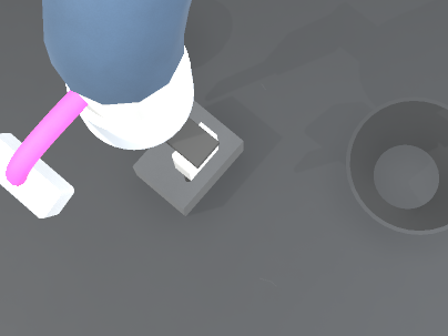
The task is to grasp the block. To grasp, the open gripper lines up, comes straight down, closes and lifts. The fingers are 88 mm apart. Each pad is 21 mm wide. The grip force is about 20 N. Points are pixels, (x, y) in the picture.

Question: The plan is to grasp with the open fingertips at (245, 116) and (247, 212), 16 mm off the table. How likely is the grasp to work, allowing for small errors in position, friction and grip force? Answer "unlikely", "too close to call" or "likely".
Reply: unlikely
